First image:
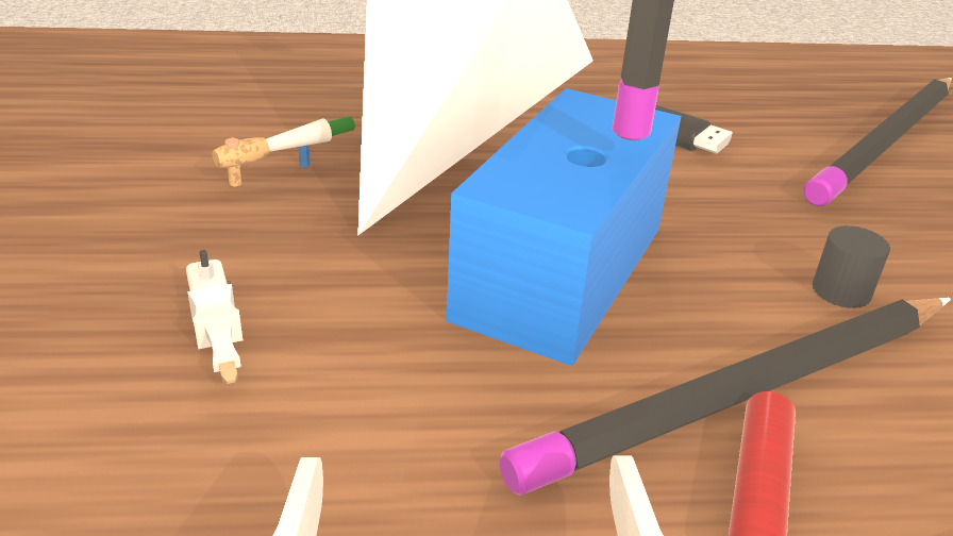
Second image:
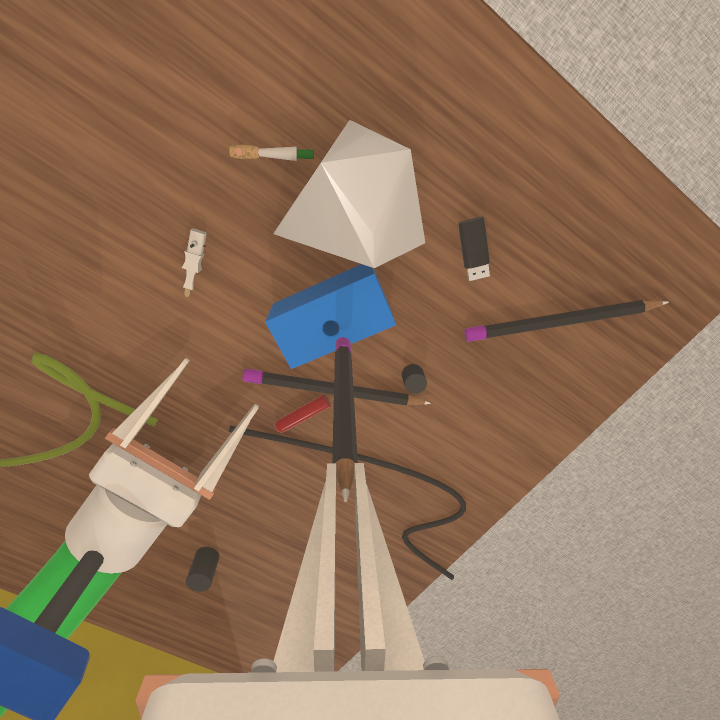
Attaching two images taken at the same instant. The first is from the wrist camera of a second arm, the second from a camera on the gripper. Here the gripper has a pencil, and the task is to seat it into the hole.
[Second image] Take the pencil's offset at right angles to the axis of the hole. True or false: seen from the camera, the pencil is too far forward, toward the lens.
False
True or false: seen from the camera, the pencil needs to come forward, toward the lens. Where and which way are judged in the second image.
True
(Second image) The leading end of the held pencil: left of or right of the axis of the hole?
right
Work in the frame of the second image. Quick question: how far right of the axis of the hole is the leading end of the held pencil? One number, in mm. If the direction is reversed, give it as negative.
7.7
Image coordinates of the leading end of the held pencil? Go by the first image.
(630, 133)
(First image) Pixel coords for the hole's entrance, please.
(586, 156)
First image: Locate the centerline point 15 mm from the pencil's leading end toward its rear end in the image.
(640, 78)
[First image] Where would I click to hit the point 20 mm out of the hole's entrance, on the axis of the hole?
(596, 84)
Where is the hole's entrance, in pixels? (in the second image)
(331, 328)
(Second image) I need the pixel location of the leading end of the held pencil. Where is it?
(343, 343)
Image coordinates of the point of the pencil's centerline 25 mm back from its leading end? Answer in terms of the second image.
(343, 360)
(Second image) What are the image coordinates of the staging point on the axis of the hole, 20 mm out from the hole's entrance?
(330, 340)
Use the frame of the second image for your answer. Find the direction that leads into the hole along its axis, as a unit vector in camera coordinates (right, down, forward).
[-0.02, -0.42, 0.91]
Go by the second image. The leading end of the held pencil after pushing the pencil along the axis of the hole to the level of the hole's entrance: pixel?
(342, 339)
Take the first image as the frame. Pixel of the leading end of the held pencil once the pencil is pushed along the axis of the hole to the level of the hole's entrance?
(626, 159)
